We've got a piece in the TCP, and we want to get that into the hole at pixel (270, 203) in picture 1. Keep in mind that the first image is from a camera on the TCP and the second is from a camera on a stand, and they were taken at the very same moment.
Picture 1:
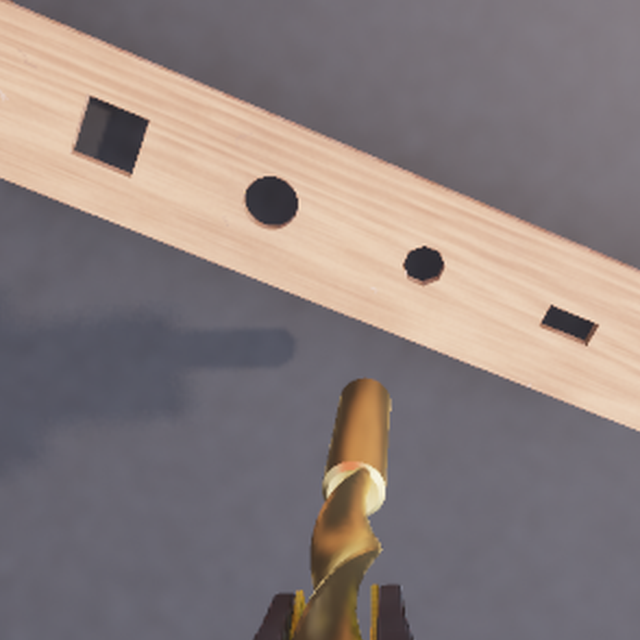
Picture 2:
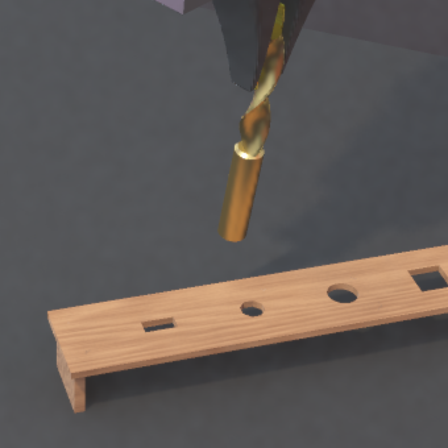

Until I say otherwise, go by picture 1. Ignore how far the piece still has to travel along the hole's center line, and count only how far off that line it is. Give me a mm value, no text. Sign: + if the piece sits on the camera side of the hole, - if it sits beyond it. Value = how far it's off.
-28.8
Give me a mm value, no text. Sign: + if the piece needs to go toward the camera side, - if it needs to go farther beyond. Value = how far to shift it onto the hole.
28.8
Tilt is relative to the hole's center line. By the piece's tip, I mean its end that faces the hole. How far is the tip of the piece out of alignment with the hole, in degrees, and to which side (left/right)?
3 degrees, right
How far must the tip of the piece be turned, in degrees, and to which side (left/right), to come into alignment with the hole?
3 degrees, left
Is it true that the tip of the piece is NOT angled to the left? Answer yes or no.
yes
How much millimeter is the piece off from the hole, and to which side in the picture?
21.5 mm to the right
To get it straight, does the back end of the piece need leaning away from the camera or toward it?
Away from the camera
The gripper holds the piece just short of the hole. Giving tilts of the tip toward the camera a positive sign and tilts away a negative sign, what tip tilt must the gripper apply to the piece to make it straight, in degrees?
+6°
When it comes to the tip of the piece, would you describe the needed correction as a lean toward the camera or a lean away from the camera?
Toward
